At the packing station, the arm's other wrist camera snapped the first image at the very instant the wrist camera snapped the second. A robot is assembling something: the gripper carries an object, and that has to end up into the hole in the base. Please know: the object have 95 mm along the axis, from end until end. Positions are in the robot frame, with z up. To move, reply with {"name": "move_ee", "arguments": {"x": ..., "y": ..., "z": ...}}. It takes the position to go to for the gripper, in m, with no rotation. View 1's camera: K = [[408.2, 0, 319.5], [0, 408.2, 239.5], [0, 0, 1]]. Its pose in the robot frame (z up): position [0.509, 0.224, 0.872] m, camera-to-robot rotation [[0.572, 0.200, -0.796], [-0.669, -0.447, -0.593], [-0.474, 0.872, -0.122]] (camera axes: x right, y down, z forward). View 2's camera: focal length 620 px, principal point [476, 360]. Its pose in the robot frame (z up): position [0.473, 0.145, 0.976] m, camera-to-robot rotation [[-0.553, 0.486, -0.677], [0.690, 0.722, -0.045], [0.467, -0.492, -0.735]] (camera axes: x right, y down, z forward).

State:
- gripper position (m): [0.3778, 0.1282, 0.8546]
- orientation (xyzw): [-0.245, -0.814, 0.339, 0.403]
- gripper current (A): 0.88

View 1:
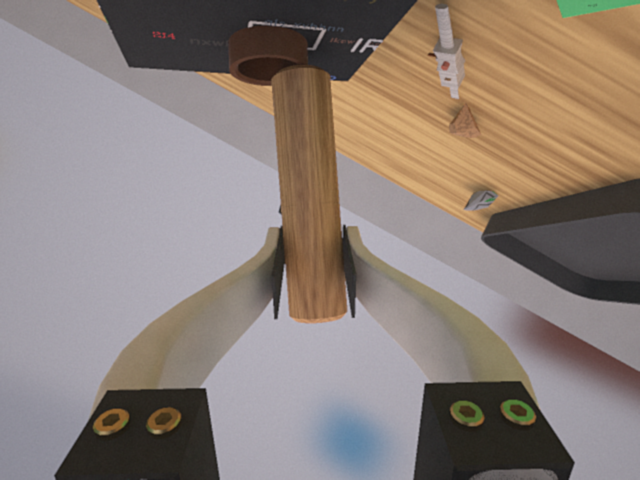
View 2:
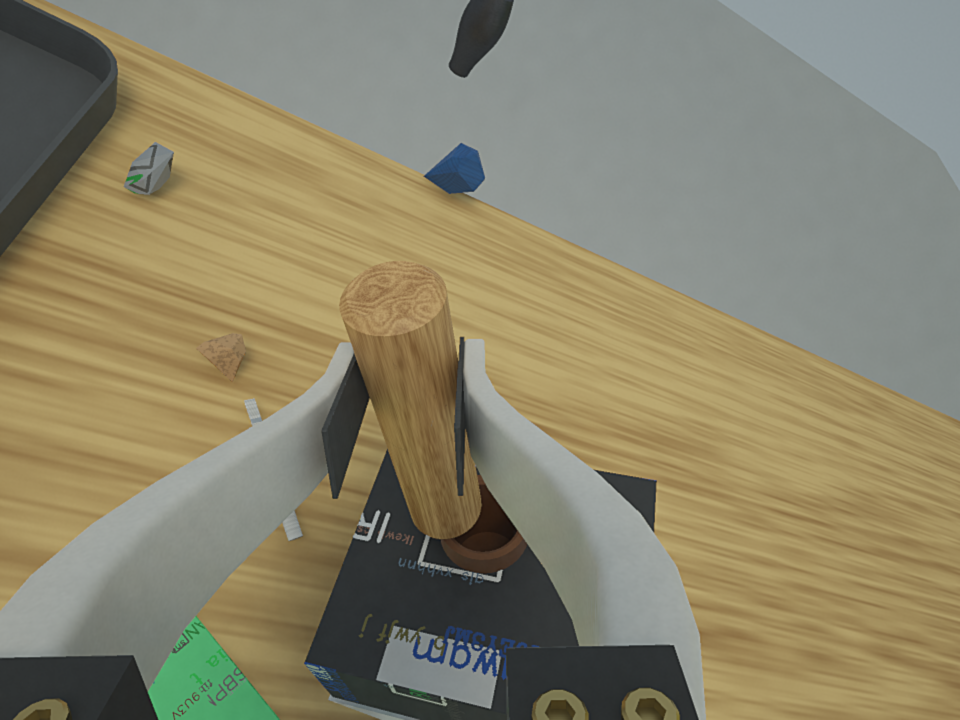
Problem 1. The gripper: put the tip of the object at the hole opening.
{"name": "move_ee", "arguments": {"x": 0.3732, "y": 0.1378, "z": 0.8605}}
